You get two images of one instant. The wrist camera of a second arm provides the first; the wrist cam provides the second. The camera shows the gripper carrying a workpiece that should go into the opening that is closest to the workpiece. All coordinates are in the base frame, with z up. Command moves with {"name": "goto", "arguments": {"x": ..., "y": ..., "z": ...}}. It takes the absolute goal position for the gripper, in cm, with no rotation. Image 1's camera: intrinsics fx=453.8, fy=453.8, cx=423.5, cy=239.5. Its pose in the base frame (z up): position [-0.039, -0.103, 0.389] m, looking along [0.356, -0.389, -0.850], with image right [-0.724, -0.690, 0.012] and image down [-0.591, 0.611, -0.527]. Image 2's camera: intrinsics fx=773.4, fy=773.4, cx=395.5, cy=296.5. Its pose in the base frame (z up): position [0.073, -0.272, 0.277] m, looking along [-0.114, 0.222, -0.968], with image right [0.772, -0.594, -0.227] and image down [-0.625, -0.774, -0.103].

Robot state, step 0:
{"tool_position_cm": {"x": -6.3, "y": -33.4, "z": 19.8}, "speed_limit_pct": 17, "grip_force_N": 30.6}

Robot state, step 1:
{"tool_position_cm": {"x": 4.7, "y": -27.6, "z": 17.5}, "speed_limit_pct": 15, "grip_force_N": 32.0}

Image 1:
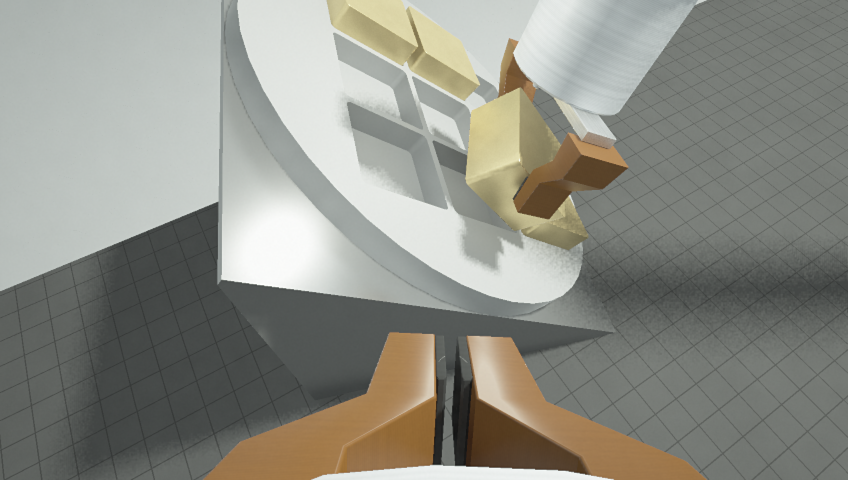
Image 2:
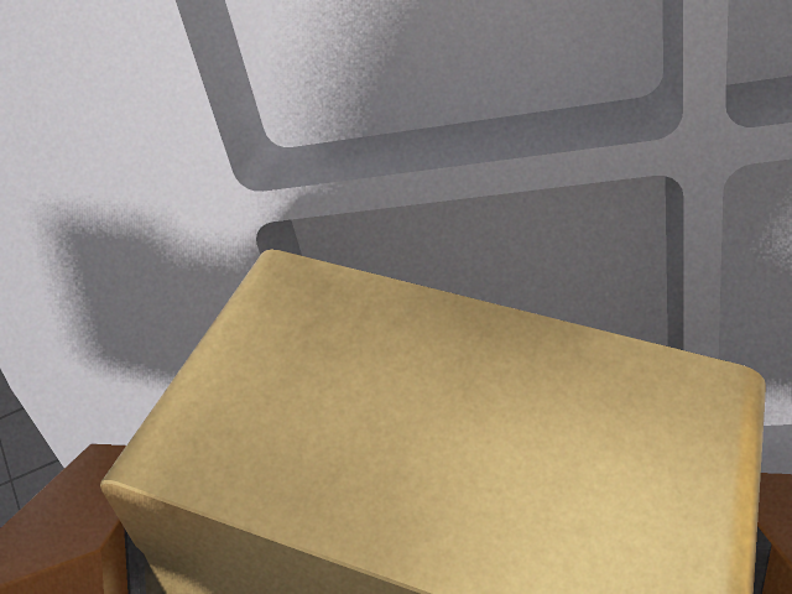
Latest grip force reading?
32.0 N

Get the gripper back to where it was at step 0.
{"name": "goto", "arguments": {"x": -6.3, "y": -33.4, "z": 19.8}}
